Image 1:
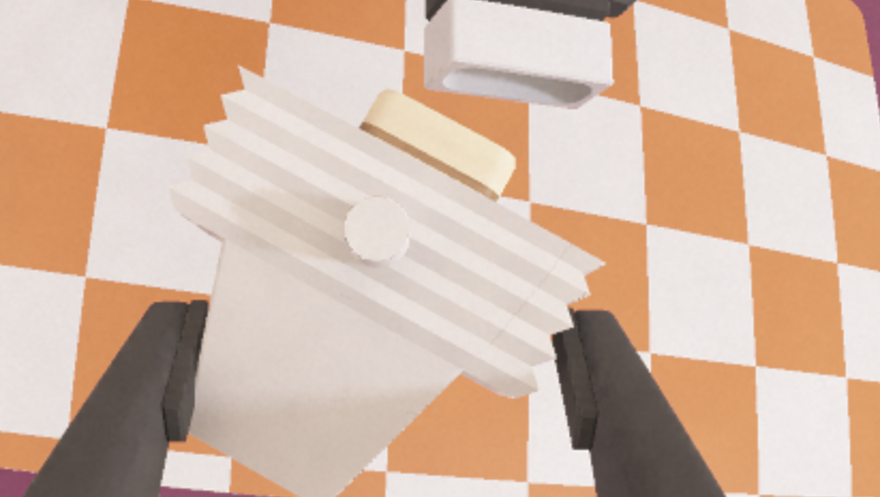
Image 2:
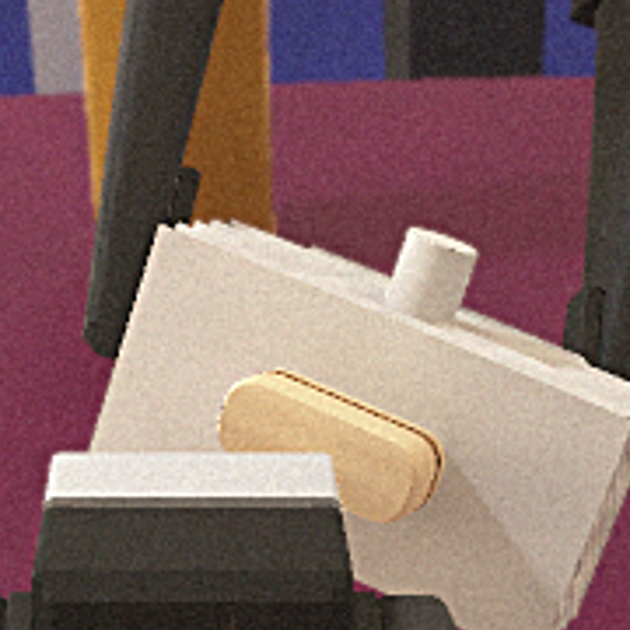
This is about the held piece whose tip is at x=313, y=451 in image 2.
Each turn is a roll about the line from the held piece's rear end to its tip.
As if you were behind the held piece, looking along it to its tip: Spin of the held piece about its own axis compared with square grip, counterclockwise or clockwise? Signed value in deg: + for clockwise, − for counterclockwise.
-1.5
